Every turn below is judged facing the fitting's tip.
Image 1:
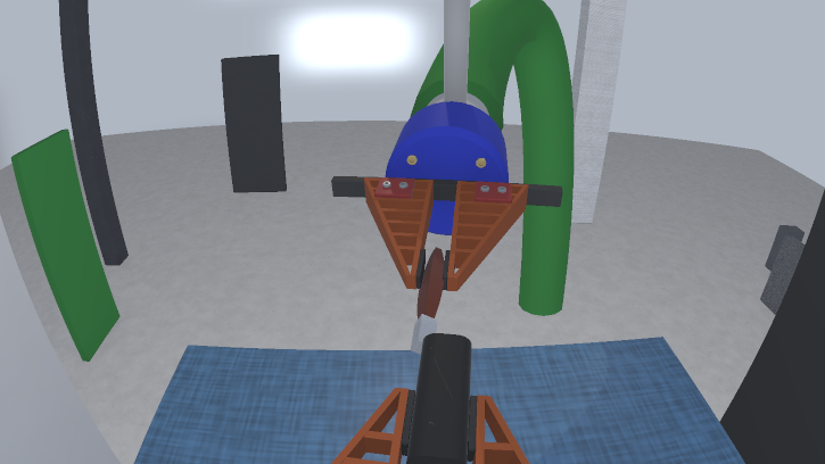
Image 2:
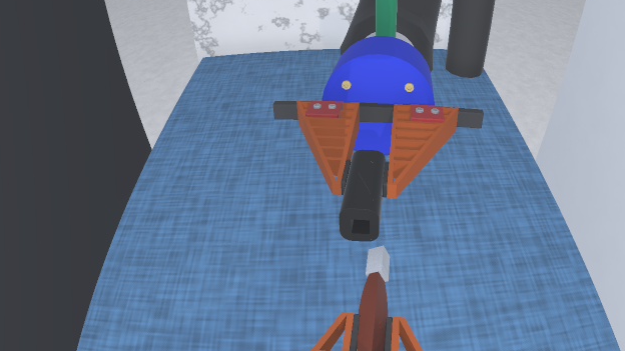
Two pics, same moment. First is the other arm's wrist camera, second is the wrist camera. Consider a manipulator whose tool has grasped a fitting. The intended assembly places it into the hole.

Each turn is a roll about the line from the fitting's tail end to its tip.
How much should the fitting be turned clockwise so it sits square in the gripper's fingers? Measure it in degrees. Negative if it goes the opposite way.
-27
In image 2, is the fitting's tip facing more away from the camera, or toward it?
away
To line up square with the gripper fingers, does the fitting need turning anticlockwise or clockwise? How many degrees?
27° anticlockwise
